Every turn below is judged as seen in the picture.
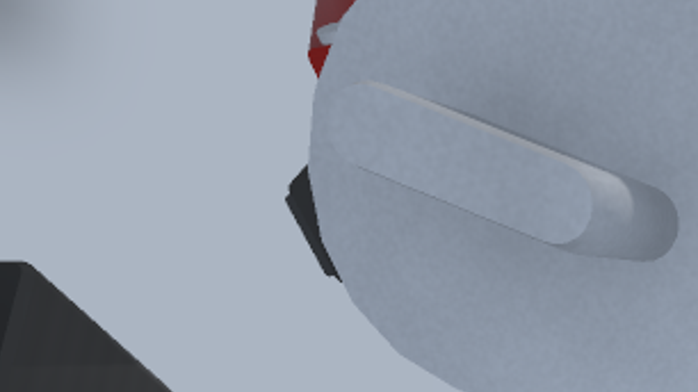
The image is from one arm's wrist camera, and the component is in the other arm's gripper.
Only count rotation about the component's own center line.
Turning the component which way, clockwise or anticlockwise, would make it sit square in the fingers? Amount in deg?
27 degrees anticlockwise
